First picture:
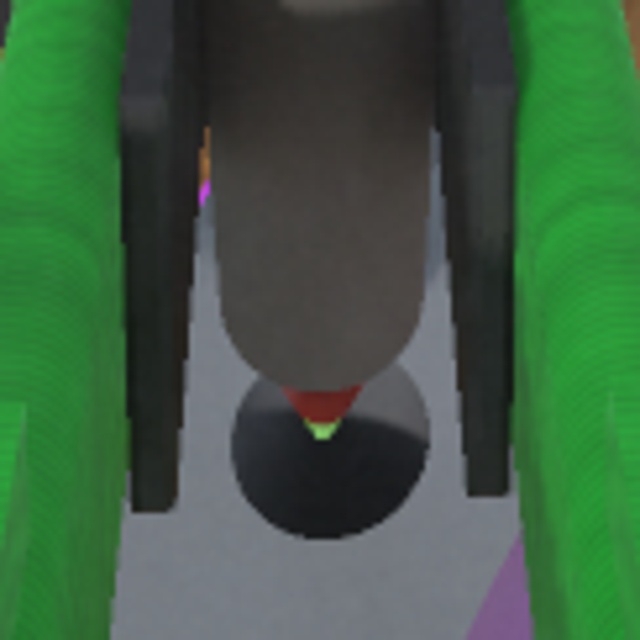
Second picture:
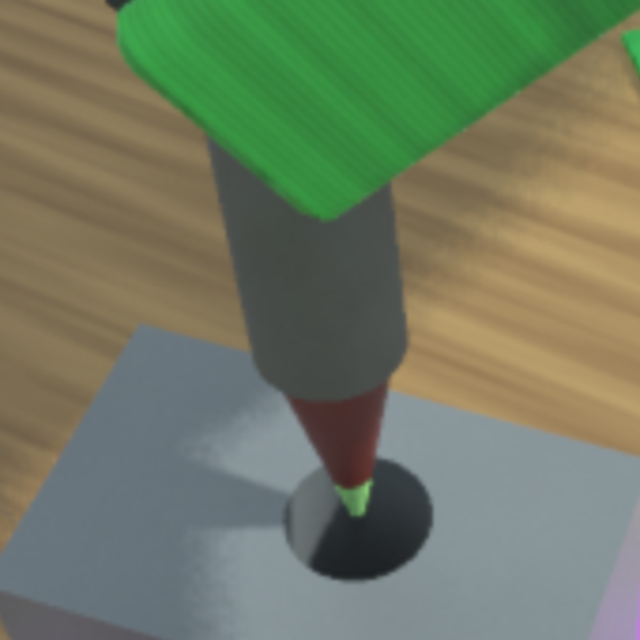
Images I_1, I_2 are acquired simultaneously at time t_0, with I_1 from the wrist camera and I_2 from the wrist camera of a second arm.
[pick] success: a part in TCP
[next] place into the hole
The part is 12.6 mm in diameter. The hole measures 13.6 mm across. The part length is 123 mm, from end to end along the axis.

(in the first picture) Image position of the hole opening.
[330, 438]
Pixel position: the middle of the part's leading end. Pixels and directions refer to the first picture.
[323, 429]
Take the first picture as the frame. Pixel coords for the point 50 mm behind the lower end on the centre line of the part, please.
[320, 71]
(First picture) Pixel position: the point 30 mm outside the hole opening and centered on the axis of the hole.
[289, 247]
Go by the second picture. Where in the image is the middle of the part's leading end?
[357, 510]
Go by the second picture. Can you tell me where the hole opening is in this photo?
[358, 517]
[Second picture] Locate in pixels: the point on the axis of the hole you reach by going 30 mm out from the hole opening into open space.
[323, 305]
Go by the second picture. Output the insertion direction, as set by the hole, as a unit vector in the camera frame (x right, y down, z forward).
[-0.01, 0.58, 0.81]
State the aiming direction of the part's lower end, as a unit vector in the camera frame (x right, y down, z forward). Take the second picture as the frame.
[0.00, 0.65, 0.76]
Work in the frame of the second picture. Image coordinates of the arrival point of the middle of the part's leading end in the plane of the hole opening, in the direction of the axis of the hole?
[359, 520]
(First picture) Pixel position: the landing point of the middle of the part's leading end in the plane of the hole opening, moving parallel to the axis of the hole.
[325, 438]
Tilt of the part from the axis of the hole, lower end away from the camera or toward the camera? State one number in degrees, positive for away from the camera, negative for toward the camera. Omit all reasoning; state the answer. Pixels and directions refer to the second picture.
-5
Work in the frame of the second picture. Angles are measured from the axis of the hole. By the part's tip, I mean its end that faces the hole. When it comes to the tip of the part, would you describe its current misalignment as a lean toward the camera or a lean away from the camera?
Toward
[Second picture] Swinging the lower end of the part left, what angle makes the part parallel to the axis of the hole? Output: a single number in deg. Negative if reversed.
0
